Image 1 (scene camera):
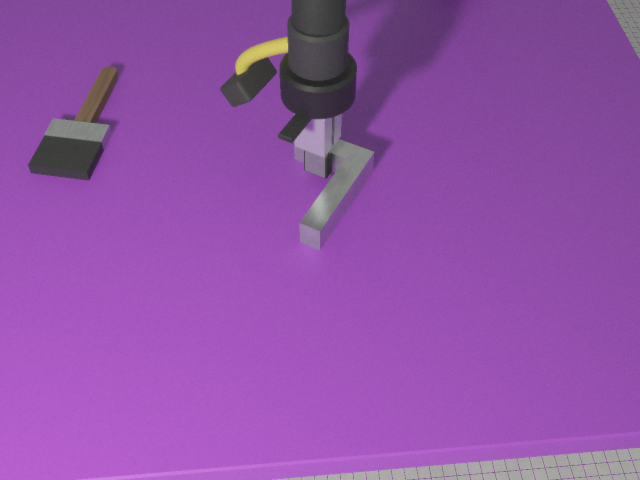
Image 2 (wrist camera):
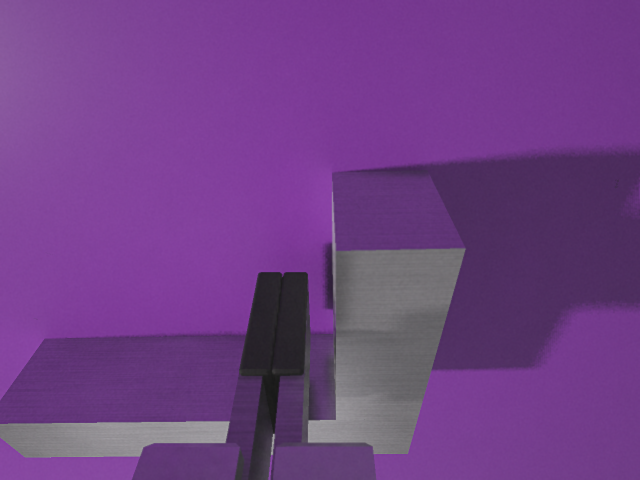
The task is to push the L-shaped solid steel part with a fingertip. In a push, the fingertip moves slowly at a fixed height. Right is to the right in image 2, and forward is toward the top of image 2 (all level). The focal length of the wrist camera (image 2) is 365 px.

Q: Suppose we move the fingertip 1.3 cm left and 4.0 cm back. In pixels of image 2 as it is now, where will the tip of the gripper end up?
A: (253, 386)

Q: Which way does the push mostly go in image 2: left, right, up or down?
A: down

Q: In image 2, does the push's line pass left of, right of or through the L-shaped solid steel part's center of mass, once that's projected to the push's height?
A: Through it

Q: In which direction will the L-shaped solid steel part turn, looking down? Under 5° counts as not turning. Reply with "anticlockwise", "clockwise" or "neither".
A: neither

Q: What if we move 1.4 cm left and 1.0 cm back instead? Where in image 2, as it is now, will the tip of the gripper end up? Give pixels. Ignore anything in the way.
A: (239, 330)
